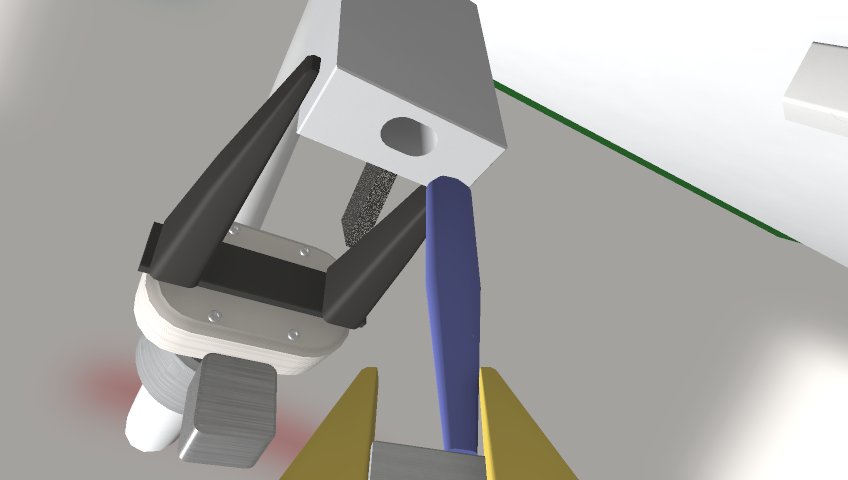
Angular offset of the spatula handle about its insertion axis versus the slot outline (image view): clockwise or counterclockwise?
counterclockwise
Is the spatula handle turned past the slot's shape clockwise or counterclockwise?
counterclockwise
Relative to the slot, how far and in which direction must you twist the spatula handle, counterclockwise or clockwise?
Twist it 17° clockwise.
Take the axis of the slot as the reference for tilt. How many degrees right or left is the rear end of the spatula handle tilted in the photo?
3° left.
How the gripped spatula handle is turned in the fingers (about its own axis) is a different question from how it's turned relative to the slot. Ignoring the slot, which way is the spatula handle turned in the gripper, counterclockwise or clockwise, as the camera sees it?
It's turned clockwise in the gripper.
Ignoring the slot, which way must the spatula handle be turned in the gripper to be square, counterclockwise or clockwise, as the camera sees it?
It must be turned counterclockwise in the gripper.
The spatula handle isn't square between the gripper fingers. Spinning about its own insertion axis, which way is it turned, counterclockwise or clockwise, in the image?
clockwise
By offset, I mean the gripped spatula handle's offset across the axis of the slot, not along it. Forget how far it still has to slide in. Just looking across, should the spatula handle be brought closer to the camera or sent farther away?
closer
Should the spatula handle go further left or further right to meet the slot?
left
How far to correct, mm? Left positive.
9.6 mm
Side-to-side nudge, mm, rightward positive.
-9.6 mm
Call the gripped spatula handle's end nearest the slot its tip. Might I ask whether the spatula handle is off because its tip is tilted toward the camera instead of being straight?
No
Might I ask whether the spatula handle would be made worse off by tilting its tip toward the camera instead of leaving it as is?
No
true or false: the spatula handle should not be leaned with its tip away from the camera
true
